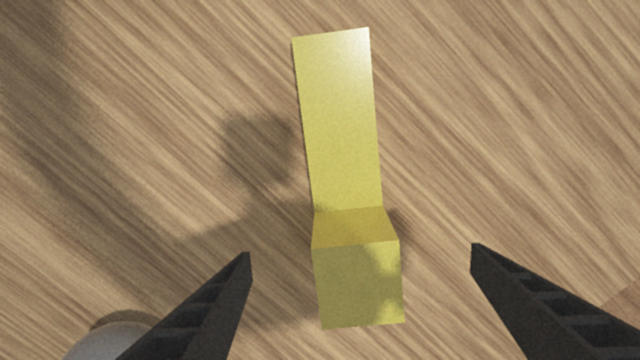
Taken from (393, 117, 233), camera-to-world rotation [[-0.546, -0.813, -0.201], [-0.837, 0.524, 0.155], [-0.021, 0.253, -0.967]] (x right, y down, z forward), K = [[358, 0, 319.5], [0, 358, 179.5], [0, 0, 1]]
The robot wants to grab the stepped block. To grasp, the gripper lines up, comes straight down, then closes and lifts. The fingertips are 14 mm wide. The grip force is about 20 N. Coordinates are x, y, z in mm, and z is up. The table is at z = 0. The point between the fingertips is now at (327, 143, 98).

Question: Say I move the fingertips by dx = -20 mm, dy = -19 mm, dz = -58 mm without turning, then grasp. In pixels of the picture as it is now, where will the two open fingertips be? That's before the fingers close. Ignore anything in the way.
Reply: (318, 228) and (476, 222)

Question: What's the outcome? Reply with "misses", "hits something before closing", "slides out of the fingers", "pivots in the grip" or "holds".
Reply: hits something before closing

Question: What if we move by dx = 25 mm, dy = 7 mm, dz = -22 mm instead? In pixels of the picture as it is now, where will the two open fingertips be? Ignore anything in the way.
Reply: (217, 208) and (412, 200)

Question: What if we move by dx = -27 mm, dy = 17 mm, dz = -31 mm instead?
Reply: (267, 291) and (441, 285)

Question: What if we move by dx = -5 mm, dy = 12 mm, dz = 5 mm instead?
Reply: (231, 296) and (453, 289)

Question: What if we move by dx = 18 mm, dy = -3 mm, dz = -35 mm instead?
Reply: (249, 201) and (430, 193)

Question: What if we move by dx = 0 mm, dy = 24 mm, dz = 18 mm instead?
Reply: (190, 320) and (431, 312)

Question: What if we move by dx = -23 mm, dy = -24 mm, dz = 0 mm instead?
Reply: (330, 279) and (549, 271)

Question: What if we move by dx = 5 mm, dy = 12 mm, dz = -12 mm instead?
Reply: (229, 257) and (430, 249)
